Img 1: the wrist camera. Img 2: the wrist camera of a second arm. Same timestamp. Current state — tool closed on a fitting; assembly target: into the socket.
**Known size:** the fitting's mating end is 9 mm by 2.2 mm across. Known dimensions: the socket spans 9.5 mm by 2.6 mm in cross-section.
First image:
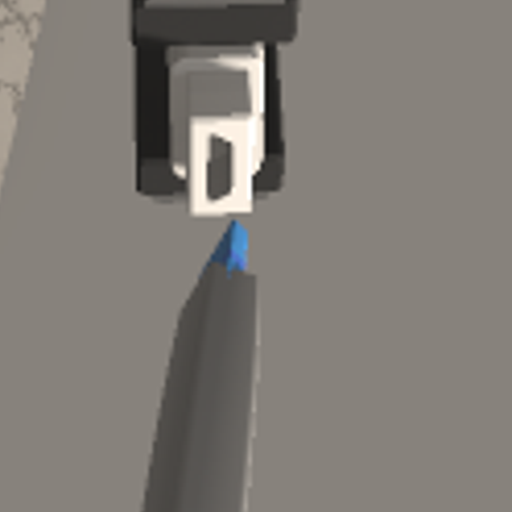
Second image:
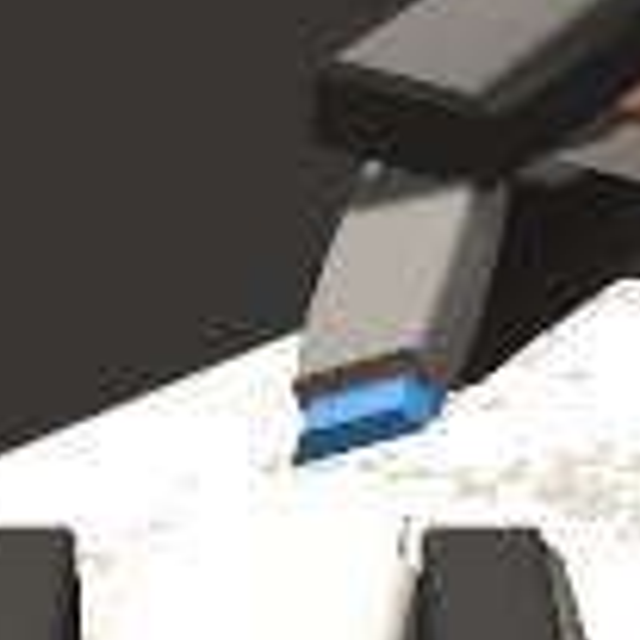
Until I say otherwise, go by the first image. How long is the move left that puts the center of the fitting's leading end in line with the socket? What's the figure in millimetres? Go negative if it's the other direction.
0.1

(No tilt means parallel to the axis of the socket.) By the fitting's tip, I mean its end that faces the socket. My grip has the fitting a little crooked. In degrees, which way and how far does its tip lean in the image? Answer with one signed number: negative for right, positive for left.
-8°

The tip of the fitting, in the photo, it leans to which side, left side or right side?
right

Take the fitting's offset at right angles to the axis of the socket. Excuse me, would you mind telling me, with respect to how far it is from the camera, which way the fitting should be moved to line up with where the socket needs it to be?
Farther from the camera

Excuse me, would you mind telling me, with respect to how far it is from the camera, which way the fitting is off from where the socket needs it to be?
Too near the camera

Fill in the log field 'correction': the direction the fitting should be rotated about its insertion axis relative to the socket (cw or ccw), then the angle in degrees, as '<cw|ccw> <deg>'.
ccw 21
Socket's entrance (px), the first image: (220, 168)
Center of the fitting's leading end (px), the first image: (225, 250)
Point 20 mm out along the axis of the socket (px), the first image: (228, 317)
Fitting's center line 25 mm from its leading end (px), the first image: (199, 458)
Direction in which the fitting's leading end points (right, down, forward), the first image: [0.11, -0.81, 0.58]
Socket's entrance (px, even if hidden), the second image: (293, 543)
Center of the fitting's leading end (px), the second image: (353, 434)
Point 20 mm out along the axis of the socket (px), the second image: (342, 378)
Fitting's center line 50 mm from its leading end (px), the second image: (431, 199)
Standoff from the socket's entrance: 13.0 mm
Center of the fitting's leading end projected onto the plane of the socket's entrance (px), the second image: (323, 546)
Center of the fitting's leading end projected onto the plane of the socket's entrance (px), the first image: (220, 156)

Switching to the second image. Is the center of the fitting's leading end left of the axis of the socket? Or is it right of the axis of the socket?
Right

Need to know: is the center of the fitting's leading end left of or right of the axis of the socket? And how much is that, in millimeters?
Right, 1.7 mm

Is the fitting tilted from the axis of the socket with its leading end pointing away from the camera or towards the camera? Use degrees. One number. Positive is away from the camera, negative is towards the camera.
-8

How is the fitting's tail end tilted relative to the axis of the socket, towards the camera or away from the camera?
Away
